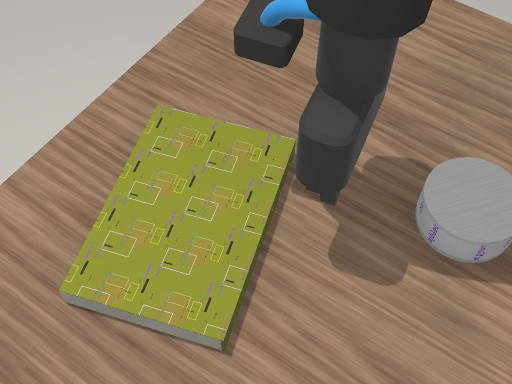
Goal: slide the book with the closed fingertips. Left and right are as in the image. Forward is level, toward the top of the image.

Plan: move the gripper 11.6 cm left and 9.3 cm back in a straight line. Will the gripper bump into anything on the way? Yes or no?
Yes
